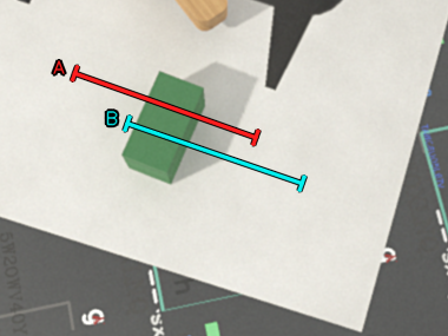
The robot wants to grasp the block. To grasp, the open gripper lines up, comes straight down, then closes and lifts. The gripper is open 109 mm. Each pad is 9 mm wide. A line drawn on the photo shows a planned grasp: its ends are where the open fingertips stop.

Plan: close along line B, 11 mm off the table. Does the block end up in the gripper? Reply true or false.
true
